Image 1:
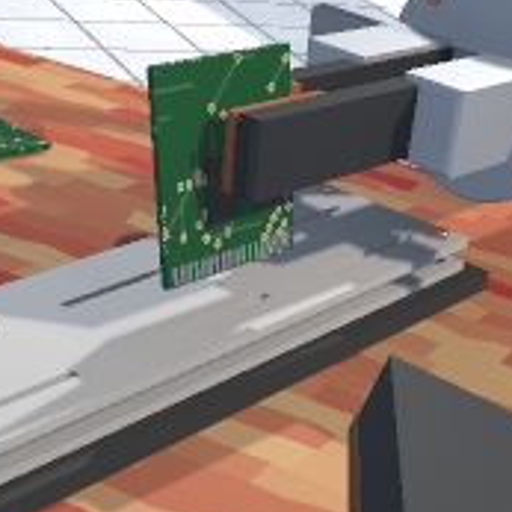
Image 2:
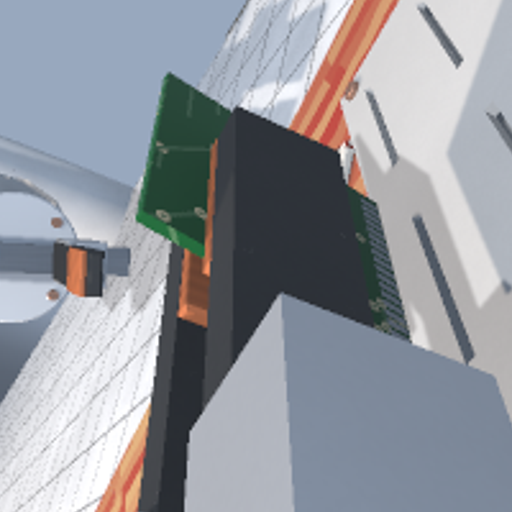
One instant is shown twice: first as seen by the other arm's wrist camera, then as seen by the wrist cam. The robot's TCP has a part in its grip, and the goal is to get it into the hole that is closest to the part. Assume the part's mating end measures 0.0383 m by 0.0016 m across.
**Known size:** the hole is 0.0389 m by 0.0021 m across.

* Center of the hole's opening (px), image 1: [208, 318]
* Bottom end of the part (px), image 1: [230, 267]
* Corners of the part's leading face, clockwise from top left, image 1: [162, 289], [287, 247], [293, 248], [168, 291]
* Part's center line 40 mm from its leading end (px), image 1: [221, 56]
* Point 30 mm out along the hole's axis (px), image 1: [219, 172]
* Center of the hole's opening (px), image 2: [439, 277]
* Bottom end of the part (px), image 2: [392, 277]
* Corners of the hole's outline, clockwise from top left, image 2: [418, 207], [475, 355], [466, 366], [411, 217]
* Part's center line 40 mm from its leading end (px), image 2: [156, 136]
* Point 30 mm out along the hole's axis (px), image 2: [265, 204]
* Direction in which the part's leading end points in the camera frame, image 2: [0.82, 0.48, 0.33]
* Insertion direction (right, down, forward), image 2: [0.89, 0.36, 0.26]
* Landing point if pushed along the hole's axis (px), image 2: [446, 300]
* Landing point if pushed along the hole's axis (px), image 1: [227, 311]
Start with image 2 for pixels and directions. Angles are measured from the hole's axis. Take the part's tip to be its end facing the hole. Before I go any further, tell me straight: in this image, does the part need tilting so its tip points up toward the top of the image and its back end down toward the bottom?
Yes
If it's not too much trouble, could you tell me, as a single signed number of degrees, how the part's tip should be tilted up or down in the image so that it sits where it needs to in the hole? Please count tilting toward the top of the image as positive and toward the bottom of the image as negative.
+7.8°
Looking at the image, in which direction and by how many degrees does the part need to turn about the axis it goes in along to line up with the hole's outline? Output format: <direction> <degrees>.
counterclockwise 2.2
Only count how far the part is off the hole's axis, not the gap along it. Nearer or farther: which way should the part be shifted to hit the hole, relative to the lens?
Farther
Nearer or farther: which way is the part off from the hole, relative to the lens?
Nearer
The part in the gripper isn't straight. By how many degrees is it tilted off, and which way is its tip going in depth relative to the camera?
4.3°, tip away from the camera
